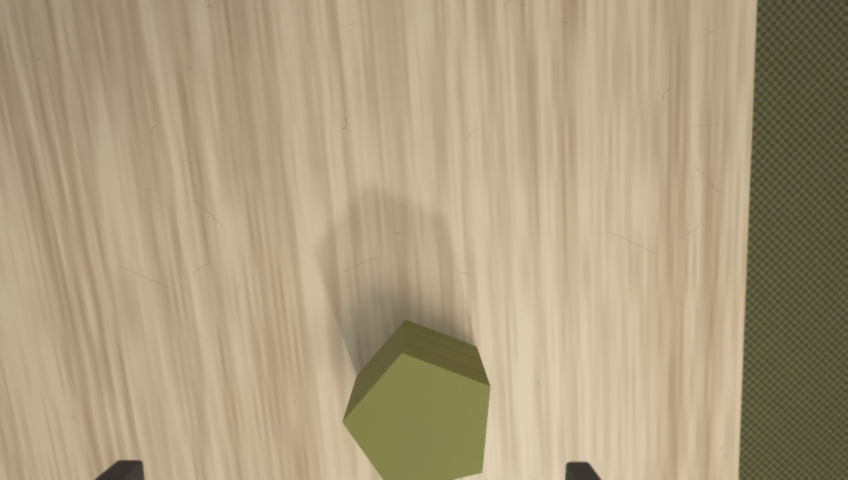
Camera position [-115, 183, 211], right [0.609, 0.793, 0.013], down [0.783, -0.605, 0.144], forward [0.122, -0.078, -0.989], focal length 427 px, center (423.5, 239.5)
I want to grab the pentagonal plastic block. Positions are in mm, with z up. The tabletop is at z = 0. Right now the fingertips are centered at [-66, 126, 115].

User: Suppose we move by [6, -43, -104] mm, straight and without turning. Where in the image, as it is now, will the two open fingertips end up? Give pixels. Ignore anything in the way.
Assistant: [222, 389] and [431, 390]

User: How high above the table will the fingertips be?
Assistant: 11 mm

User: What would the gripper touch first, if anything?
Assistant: The pentagonal plastic block

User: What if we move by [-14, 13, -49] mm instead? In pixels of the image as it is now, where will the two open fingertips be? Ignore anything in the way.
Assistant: [233, 332] and [527, 335]

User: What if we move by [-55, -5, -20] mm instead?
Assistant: [41, 295] and [416, 298]

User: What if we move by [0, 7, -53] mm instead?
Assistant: [249, 367] and [530, 368]

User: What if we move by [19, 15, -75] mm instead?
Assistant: [315, 366] and [560, 367]

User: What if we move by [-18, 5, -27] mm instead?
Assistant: [173, 363] and [515, 365]
